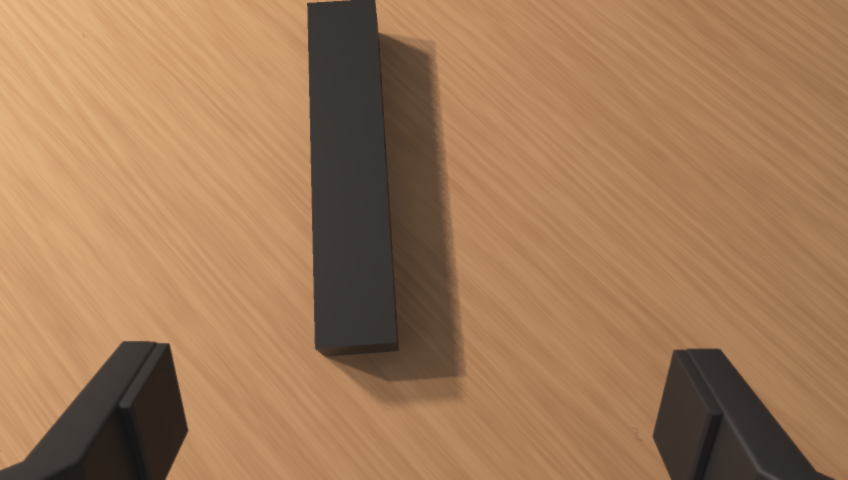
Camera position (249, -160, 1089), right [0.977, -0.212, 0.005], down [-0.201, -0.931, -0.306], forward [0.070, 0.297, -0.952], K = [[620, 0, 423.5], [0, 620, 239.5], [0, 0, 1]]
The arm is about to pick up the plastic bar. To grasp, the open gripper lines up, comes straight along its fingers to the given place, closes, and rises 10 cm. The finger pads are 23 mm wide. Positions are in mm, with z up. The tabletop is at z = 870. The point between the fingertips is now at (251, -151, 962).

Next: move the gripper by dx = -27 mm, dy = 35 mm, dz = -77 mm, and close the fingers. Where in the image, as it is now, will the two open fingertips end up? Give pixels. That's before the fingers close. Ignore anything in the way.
(174, 318) and (463, 322)

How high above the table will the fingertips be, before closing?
15 mm

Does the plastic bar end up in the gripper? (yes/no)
yes

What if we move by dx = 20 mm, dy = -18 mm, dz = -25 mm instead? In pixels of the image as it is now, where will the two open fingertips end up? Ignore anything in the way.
(313, 456) and (729, 461)

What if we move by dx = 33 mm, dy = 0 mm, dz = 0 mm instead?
(344, 352) and (816, 358)

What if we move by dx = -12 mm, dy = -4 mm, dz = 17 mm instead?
(76, 420) and (641, 427)

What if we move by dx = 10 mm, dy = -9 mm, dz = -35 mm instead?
(276, 425) and (659, 430)
